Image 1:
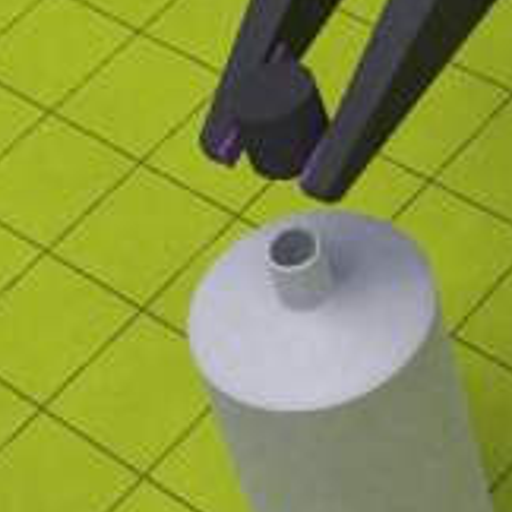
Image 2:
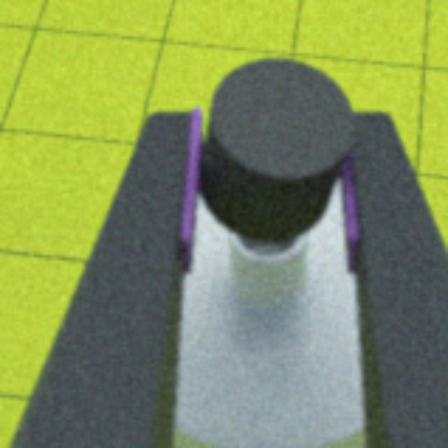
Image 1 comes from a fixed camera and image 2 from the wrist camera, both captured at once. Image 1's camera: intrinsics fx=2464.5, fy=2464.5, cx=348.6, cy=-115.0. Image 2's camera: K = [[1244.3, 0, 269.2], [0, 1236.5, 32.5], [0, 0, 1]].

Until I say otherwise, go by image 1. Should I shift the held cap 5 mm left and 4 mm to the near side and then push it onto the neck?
Not yet. Tilt the held cap's top 3° right and 8° to the near side, pivoting on its bottom. Then make that move, and push it straight on.
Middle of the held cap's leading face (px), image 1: (293, 151)
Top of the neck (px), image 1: (292, 248)
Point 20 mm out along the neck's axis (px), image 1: (270, 176)
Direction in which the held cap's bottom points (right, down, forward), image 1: [0.27, 0.80, 0.54]
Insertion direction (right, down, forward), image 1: [0.19, 0.74, 0.64]
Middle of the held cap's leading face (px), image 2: (264, 184)
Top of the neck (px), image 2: (268, 228)
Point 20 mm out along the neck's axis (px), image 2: (268, 139)
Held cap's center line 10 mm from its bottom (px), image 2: (276, 138)
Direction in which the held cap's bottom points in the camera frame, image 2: [-0.14, 0.63, 0.77]
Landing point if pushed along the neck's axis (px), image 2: (265, 272)
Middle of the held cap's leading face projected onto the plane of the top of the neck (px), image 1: (314, 222)
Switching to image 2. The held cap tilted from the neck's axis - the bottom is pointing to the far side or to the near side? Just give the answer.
Far side
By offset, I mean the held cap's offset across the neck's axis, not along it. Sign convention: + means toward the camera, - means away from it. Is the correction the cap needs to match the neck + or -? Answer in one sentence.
The correction is -.
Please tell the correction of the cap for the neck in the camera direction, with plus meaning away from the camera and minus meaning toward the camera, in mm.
+7 mm
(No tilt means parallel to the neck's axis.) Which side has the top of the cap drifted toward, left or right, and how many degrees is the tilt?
Right, 8°
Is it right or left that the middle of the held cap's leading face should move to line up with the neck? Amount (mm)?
0 mm
